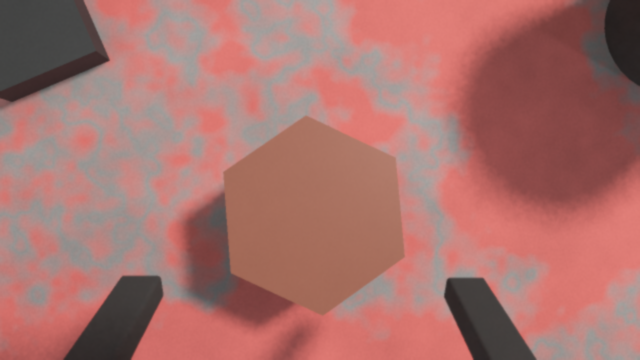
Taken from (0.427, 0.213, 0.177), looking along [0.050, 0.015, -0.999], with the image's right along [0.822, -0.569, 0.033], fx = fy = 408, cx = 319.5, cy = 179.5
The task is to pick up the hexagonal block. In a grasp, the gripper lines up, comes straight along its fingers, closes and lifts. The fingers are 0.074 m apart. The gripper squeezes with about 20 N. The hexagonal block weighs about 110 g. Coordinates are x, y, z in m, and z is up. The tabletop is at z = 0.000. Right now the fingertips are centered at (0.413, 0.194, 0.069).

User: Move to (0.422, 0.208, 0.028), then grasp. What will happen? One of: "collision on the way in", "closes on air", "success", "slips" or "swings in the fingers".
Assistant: success
